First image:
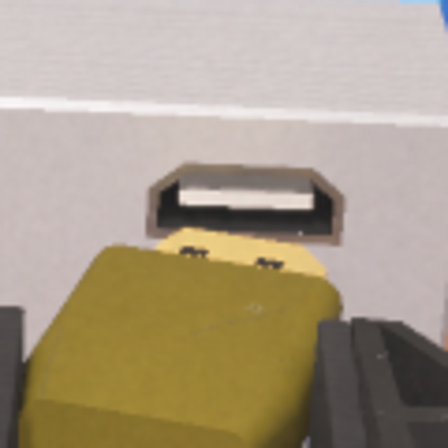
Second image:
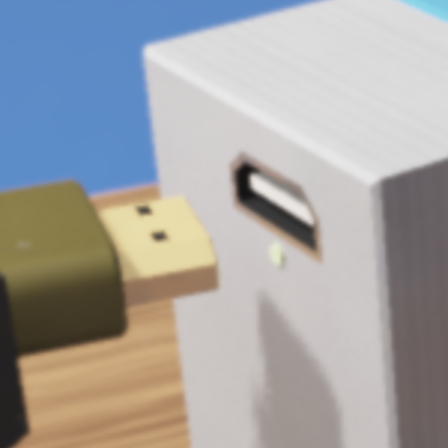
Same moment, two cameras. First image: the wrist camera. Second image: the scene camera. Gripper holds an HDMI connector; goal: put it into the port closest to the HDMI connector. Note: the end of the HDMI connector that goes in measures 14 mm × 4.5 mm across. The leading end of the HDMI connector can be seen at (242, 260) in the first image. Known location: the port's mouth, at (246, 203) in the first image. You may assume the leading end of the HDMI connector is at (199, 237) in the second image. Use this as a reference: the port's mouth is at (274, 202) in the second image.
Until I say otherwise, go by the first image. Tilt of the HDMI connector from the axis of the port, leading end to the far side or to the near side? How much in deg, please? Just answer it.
2° to the far side

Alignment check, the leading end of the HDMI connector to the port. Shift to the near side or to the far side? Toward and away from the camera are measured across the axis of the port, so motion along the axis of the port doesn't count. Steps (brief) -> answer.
The first image: leading end at (242, 260), port at (246, 203)
The second image: leading end at (199, 237), port at (274, 202)
Let g be the gap along the axis, d the offset away from the first image's camera, and s the offset to the right in the first image
s ≈ -0.6 mm
In the first image it looks 4.6 mm out along the axis: 0.43 g + 0.9 d = 4.6
In the second image it looks 7.5 mm out along the axis: 0.9 g + 0.15 d - 0.41 s = 7.5
Solving: g = 7.8 mm, d = 1.4 mm
So: Near side

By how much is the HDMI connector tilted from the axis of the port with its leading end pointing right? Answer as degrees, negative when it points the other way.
14
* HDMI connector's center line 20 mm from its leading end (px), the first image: (180, 374)
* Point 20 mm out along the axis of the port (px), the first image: (253, 316)
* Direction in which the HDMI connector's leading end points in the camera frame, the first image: [0.26, -0.43, 0.86]
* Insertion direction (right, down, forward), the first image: [0.01, -0.47, 0.88]
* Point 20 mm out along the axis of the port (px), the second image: (79, 263)
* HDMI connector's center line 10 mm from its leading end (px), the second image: (91, 256)
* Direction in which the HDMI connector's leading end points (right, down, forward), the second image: [0.91, -0.19, 0.37]
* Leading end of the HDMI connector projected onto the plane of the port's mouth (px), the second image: (273, 213)
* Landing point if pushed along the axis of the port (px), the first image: (239, 218)

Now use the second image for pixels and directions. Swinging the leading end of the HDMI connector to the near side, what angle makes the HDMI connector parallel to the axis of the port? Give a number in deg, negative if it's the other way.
-13

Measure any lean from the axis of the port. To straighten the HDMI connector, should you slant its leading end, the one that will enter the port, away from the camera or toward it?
away
